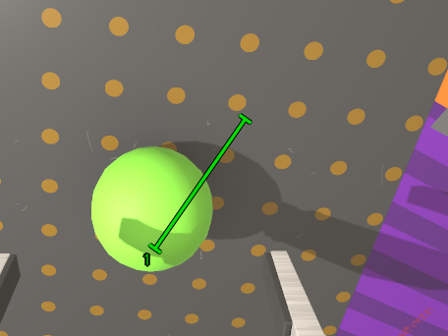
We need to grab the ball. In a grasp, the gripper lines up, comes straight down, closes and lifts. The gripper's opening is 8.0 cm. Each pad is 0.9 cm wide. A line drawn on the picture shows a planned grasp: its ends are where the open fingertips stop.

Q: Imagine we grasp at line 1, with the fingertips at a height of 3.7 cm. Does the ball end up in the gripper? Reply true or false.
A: false
